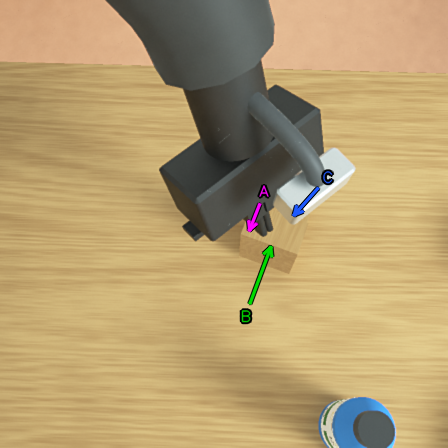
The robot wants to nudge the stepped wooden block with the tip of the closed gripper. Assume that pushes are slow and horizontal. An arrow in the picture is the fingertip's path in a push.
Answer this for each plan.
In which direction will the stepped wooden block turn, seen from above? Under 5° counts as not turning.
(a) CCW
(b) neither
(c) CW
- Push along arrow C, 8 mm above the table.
b
